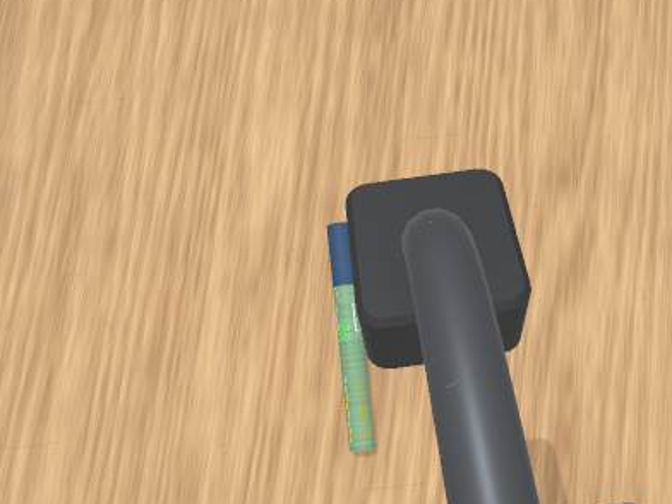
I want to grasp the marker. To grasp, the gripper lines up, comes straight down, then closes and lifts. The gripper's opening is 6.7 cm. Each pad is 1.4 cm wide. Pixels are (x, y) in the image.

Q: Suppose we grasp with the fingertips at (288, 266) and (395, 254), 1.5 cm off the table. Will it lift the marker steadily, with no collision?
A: No
